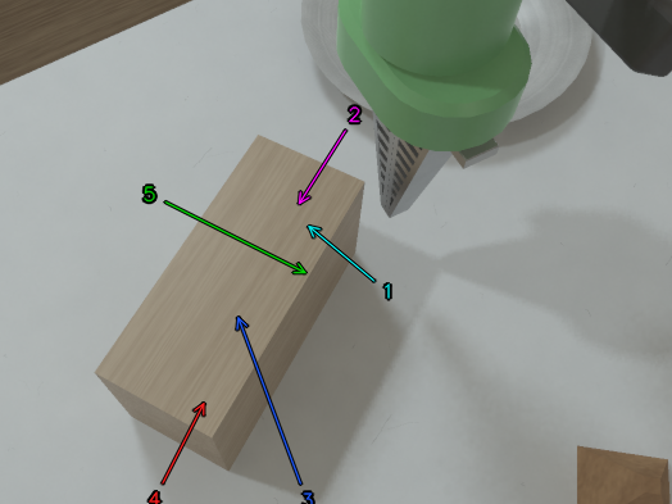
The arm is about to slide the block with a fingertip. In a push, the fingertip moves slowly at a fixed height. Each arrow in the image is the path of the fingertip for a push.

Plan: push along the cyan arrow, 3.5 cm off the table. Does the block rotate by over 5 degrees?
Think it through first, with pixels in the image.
The push goes from [374, 280] to [309, 226].
In the image, it goes mostly left.
The center of mass is at [243, 303].
The push's line passes above the center of mass.
Pushing left, above the center of mass, turns it counterclockwise.
Answer: Yes.
